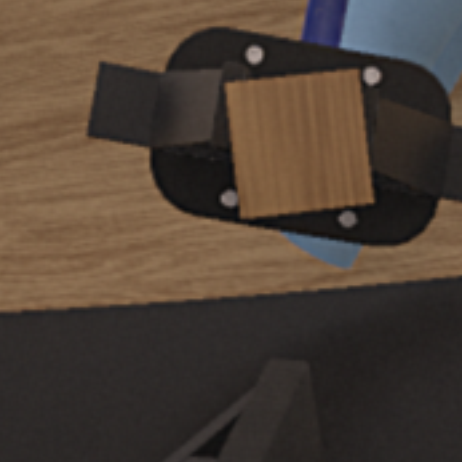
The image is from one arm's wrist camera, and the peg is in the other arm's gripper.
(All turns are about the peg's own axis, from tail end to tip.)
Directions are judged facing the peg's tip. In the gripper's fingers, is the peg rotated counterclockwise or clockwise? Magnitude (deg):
16° counterclockwise
